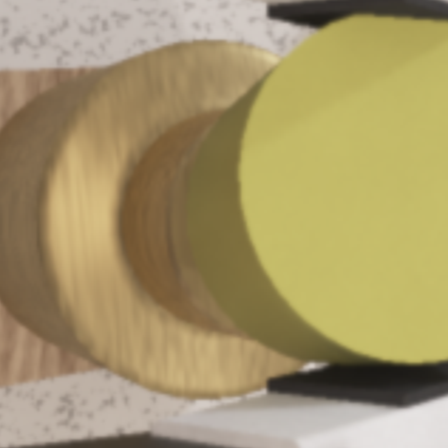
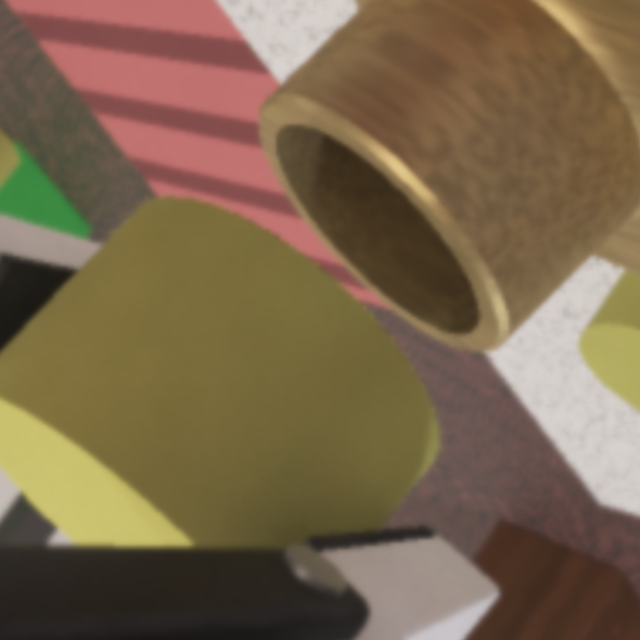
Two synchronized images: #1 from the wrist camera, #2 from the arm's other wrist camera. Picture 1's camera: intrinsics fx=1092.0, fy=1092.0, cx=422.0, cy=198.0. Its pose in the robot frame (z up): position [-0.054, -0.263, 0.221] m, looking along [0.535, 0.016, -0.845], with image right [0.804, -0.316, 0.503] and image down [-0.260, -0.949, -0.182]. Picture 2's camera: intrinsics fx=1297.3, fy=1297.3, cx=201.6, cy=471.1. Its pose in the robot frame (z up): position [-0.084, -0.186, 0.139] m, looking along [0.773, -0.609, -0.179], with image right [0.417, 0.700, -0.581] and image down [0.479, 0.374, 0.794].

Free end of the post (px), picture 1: (285, 222)
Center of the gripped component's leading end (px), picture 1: (334, 214)
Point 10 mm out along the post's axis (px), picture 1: (319, 223)
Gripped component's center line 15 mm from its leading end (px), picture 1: (380, 196)
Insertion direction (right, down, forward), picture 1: [-0.53, 0.00, 0.85]
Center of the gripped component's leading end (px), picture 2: (280, 341)
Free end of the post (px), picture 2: (374, 232)
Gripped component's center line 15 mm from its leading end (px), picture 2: (179, 458)
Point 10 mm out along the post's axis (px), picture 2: (300, 305)
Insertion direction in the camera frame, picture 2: [0.71, -0.70, 0.09]
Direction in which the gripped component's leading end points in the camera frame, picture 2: [0.63, -0.73, 0.27]
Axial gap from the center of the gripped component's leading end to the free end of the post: 14 mm
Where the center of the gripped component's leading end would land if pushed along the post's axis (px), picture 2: (383, 240)
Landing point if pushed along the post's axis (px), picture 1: (286, 213)
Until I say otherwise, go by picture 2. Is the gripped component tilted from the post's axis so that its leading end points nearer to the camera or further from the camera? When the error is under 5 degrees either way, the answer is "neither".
Further
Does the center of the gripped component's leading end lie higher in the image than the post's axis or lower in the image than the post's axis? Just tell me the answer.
Lower
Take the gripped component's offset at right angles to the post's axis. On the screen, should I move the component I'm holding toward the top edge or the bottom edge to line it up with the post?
top
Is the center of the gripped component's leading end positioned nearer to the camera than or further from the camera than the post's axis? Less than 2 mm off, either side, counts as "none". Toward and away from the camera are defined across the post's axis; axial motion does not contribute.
none
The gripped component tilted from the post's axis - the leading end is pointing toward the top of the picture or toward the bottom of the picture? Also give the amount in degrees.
4 degrees up
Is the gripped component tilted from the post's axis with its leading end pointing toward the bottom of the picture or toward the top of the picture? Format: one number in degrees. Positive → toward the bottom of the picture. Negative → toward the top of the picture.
-4
